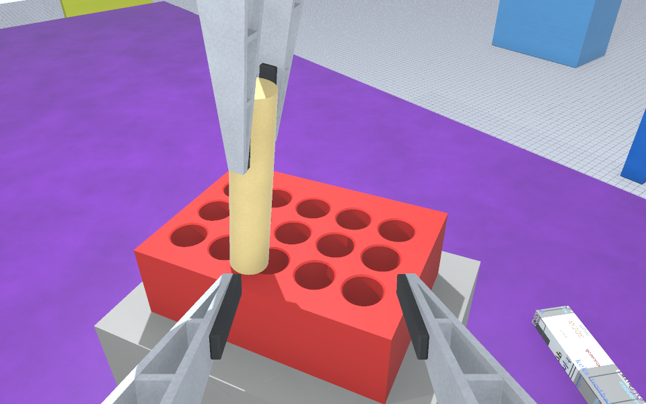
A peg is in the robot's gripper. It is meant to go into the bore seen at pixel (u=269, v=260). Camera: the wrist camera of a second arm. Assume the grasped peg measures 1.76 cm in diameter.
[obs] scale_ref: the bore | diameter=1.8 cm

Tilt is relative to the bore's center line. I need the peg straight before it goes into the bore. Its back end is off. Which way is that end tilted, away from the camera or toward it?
Toward the camera.
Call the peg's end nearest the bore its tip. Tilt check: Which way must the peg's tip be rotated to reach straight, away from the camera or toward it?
The tip must be rotated 5° toward the camera.
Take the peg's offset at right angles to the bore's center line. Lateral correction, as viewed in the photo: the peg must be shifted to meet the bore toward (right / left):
Right
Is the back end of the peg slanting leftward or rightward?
It slants rightward.
